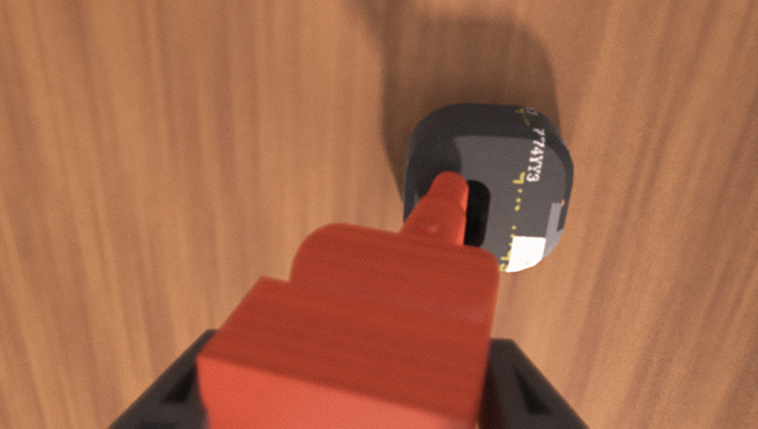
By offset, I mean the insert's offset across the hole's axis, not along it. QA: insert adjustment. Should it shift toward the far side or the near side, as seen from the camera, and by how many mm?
Far side, 3.9 mm
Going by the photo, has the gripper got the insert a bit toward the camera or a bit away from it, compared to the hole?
A bit toward the camera, 3.9 mm.
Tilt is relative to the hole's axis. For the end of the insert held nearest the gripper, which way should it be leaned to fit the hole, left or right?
right
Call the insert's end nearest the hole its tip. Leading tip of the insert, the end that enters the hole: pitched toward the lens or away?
Away
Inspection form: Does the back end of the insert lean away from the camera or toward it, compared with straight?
The back end leans 4° toward the camera.
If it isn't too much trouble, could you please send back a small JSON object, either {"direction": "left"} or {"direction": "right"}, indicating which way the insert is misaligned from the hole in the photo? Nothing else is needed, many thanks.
{"direction": "left"}
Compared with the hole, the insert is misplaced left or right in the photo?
Left
